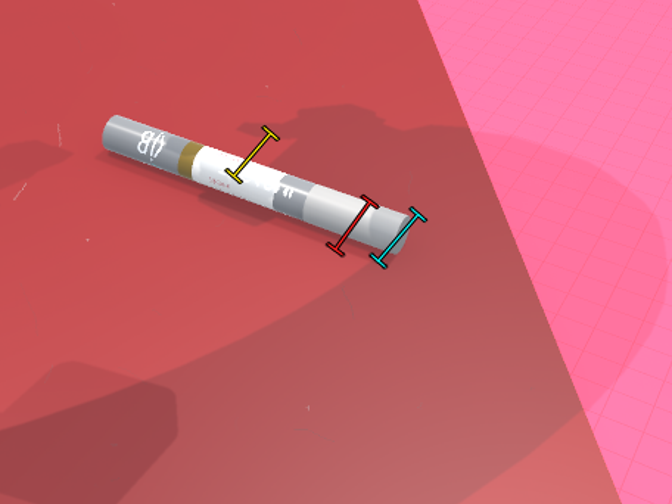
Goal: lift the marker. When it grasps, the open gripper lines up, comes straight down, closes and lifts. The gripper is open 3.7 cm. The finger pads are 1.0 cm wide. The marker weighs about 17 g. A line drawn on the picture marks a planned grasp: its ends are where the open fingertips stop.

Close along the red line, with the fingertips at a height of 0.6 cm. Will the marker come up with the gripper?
Yes.
